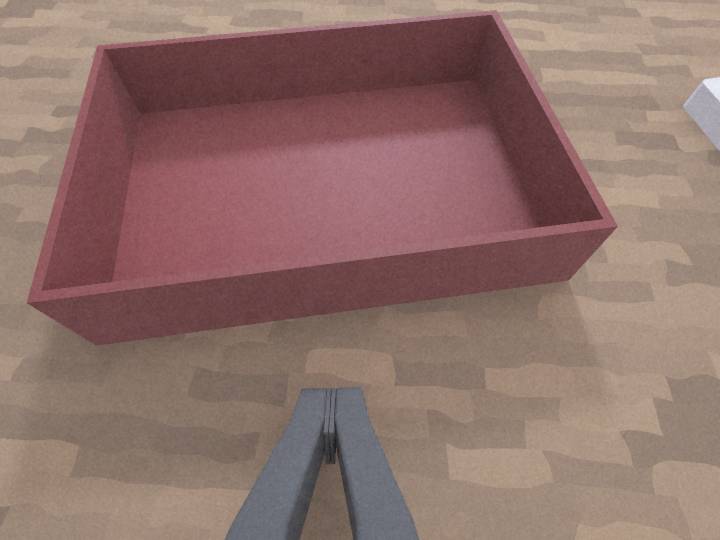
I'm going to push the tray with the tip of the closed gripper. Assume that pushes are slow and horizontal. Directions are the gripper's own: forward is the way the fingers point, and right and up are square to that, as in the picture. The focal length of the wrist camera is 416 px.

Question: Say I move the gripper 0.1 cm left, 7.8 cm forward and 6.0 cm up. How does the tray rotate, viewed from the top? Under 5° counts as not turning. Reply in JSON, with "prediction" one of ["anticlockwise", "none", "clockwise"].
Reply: {"prediction": "none"}

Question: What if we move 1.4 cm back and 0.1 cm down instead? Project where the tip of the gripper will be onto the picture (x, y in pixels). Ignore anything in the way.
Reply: (330, 430)
